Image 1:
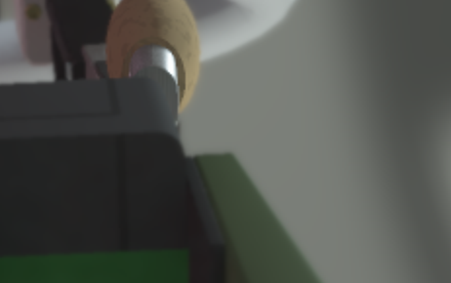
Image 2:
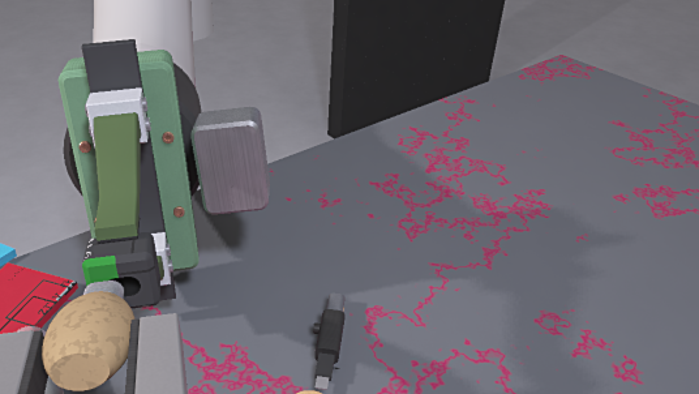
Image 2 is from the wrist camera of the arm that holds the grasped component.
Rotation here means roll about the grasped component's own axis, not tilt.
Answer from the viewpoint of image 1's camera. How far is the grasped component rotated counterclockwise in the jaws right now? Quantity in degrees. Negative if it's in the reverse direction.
0
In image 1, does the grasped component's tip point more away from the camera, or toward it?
Toward
